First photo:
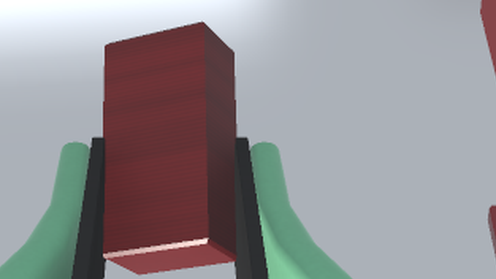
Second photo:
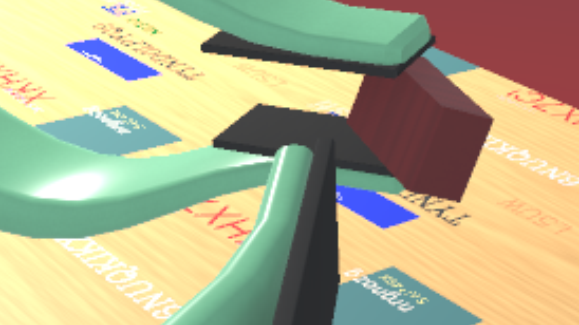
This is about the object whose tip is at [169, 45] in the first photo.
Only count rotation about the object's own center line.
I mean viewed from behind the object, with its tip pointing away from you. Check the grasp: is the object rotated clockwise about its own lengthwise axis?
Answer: no
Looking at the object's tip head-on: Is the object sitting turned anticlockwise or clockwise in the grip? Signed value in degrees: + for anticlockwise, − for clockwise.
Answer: -26
